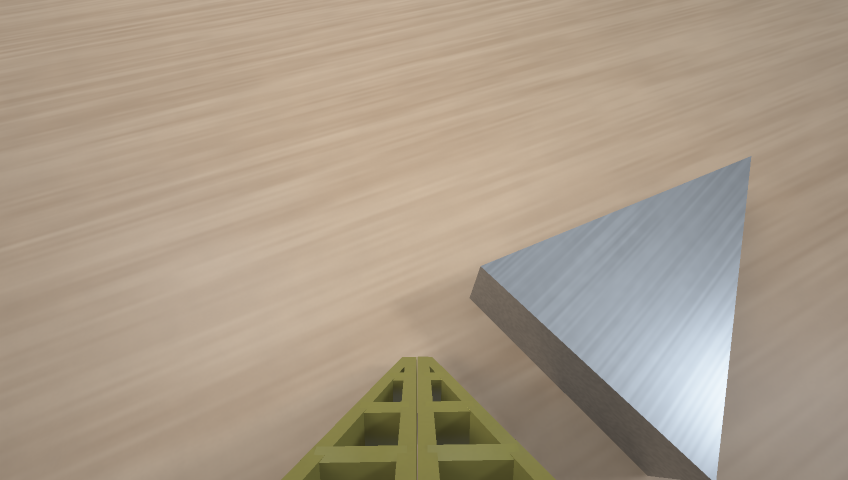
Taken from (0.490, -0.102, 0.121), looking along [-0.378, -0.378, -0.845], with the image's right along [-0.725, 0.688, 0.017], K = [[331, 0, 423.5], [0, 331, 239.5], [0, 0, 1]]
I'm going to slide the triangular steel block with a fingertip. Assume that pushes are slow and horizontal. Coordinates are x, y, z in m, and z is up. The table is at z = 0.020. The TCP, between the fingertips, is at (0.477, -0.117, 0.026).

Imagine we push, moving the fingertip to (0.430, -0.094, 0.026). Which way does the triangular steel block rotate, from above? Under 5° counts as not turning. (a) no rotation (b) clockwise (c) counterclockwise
a
